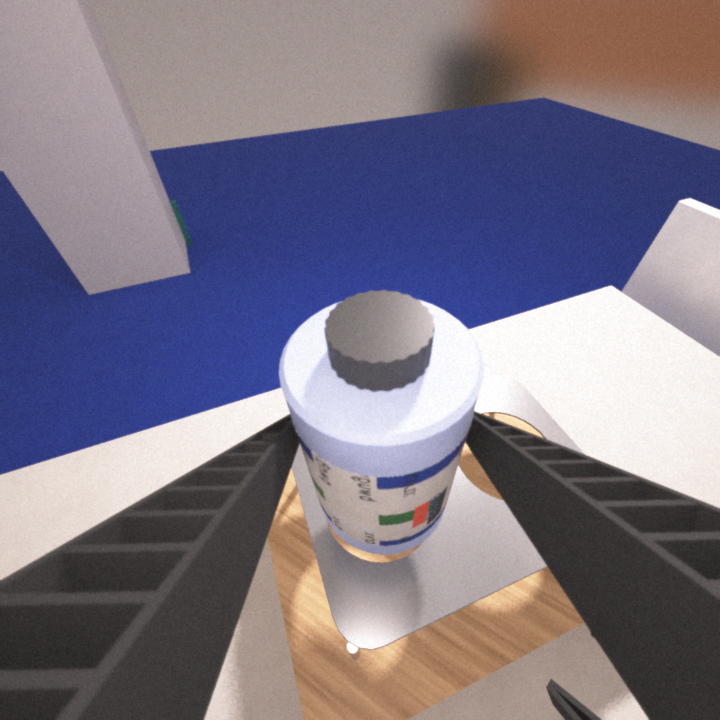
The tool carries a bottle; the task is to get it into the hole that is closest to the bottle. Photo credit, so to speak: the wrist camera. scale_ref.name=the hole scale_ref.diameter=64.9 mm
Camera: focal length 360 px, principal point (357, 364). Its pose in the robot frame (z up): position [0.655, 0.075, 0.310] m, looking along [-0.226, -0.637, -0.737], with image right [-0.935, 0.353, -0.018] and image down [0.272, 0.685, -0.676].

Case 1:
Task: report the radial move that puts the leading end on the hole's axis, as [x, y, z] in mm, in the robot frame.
[-1.8, -6.2, 0.0]

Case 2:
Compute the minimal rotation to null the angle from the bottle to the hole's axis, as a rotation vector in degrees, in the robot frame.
[-1, -2, 0]

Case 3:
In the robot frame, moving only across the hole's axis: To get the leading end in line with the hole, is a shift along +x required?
no

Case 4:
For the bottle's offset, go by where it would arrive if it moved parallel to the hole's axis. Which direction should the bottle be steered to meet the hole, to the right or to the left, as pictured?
It should be steered to the left.

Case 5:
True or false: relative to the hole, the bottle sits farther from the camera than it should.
False

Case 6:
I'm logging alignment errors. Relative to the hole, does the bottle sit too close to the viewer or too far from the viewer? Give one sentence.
It sits too close to the viewer.

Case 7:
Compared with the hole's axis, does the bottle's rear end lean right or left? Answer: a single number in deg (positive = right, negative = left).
-2.4

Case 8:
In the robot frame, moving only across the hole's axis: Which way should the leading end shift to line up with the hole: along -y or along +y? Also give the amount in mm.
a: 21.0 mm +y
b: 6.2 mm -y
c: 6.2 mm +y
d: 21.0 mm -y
b
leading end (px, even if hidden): (382, 487)
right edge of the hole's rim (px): (434, 507)
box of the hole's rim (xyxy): [324, 452, 434, 562]
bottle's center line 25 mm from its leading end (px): (381, 464)
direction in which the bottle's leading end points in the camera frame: [0.06, 0.68, 0.73]
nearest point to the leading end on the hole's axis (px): (380, 475)
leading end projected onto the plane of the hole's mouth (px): (380, 512)
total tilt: 2.5°
